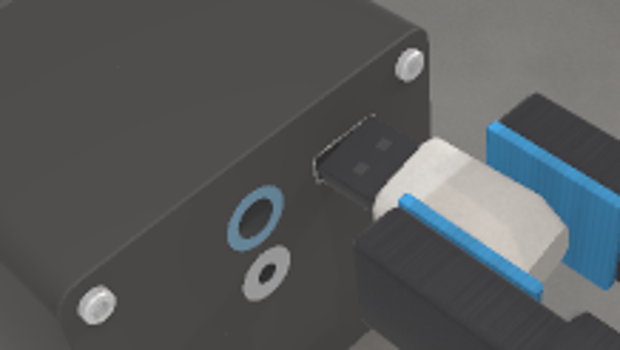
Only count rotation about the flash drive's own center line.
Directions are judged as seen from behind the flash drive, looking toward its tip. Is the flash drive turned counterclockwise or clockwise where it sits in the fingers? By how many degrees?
Counterclockwise, 10°

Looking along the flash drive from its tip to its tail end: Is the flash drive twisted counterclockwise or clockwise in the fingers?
Clockwise
